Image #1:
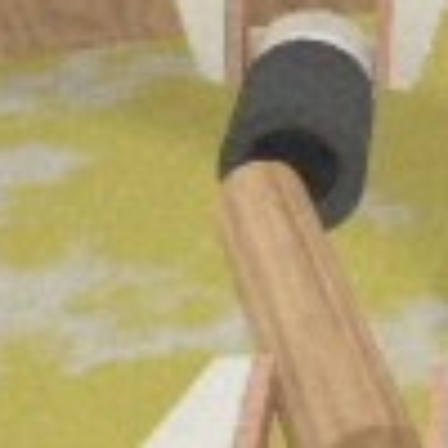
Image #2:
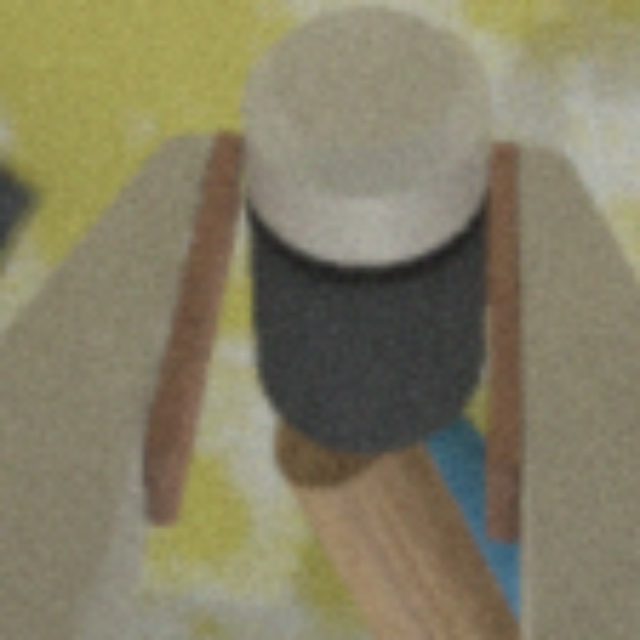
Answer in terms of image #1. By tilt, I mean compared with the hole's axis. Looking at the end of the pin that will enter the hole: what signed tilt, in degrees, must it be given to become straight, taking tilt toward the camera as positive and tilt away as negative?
6°
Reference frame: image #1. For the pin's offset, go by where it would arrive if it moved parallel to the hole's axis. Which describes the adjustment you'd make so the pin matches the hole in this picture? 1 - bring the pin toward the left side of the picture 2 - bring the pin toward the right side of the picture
2
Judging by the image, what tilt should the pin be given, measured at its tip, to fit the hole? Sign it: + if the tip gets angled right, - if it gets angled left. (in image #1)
20°
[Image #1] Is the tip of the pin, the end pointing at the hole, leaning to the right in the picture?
No
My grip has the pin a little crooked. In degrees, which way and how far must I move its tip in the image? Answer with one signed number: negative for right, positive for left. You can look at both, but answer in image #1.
-20°
